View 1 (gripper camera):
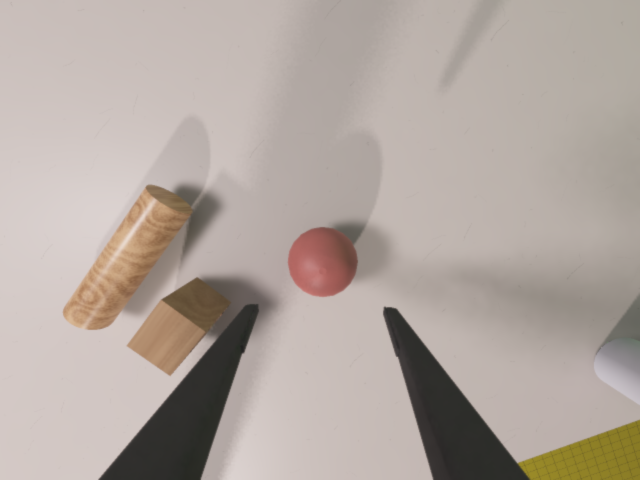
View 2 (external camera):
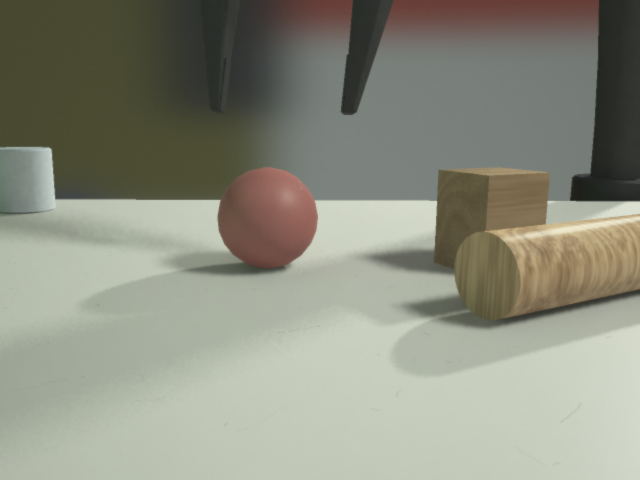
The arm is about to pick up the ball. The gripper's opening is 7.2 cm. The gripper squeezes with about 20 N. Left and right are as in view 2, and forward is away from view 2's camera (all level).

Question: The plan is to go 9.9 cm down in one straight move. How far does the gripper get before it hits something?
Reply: About 8.3 cm
